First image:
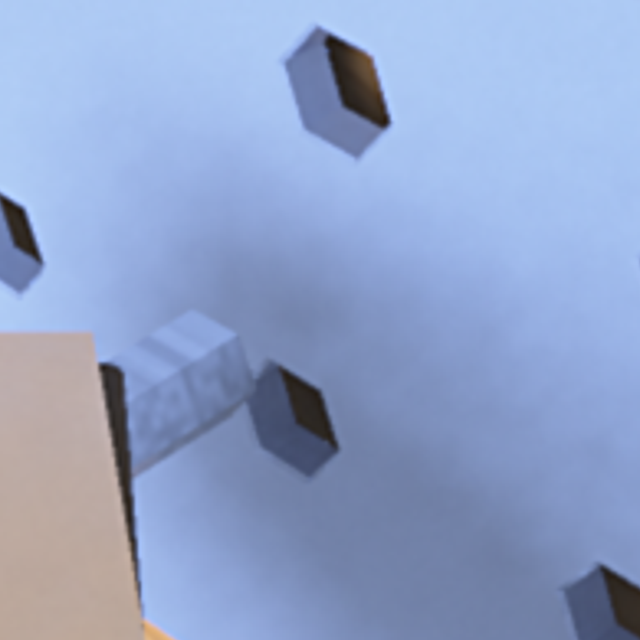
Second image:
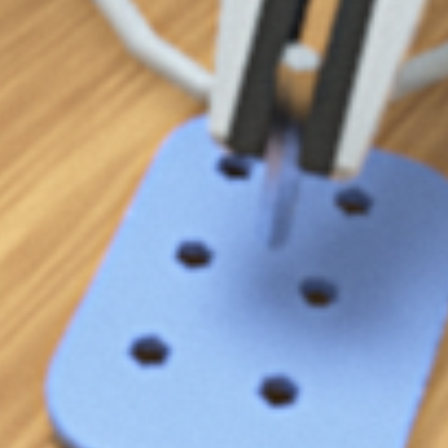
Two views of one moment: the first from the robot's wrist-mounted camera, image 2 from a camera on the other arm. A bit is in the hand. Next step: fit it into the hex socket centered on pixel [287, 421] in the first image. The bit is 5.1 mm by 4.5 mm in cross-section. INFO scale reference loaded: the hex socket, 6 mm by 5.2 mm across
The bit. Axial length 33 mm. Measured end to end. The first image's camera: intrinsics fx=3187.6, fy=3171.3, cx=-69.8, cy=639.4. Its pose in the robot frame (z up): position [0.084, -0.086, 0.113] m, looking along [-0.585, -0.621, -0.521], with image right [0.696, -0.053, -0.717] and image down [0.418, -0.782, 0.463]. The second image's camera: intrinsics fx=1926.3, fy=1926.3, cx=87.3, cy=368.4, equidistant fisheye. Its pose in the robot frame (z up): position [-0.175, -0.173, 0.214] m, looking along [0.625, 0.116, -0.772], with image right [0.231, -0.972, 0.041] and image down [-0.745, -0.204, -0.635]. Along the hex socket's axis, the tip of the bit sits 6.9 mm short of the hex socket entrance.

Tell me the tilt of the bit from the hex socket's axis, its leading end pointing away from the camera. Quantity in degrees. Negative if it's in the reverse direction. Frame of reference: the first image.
0.0
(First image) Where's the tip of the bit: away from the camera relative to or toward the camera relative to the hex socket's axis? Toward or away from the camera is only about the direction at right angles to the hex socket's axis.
Toward
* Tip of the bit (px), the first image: [216, 360]
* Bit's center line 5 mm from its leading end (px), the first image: [137, 409]
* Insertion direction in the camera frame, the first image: [0.72, -0.46, 0.52]
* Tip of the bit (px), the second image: [272, 237]
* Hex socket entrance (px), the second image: [318, 291]
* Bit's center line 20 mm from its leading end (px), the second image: [289, 130]
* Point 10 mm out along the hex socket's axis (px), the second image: [327, 241]
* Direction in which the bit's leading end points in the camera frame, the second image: [-0.04, 0.63, 0.77]
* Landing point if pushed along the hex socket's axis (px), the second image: [266, 271]
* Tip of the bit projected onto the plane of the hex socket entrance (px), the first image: [320, 296]
